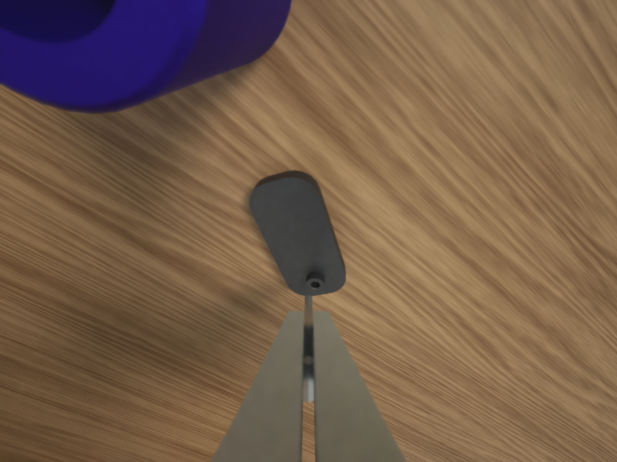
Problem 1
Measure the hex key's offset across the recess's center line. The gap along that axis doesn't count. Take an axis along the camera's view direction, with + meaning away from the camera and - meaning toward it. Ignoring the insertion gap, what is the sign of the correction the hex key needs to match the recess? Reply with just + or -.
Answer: +

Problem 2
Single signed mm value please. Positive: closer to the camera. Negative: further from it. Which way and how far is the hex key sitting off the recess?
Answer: 1.4

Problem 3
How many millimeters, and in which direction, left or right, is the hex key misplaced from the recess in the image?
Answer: 2.1 mm, left

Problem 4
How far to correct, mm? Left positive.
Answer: -2.1 mm

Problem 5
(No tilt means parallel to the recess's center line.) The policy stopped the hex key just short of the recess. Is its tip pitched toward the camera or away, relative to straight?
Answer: Its tip is pitched away from the camera.

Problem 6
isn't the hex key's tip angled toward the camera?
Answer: no

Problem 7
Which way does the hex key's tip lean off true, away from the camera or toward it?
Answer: Away

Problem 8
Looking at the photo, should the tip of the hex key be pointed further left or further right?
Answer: It should be pointed further right.

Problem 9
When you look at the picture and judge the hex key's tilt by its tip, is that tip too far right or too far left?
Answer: The tip is too far left.

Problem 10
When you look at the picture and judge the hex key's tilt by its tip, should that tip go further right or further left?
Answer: The tip should go further right.
